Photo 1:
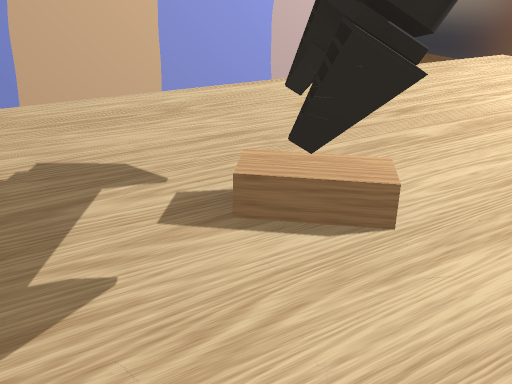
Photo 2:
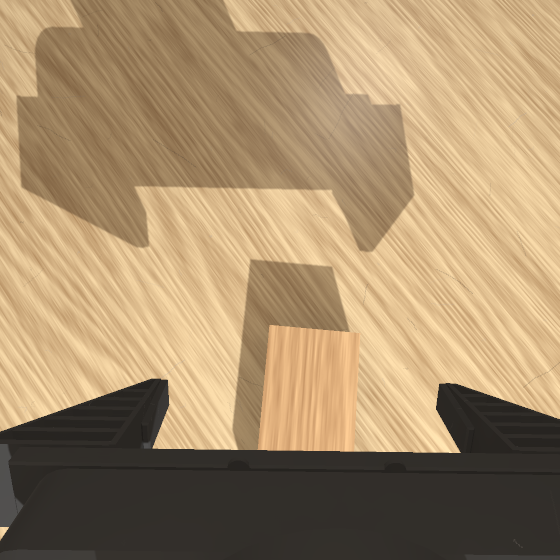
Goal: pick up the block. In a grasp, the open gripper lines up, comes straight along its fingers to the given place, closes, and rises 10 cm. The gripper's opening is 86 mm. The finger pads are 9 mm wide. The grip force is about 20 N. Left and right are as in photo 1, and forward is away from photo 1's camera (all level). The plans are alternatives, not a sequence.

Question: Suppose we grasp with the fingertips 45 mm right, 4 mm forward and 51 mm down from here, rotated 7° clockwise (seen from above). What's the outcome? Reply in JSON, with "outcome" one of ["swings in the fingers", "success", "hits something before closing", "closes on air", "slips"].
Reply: {"outcome": "hits something before closing"}

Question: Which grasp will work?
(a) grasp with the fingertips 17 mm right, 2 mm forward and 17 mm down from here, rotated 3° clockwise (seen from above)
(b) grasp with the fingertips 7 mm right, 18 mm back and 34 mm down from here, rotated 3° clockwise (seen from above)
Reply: (b)

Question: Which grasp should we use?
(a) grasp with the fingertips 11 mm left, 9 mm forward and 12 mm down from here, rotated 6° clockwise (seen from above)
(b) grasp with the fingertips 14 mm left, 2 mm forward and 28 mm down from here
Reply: (b)

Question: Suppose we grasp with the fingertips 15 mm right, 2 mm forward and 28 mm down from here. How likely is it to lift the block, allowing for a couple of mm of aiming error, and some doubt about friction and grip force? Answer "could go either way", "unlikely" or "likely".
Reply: likely
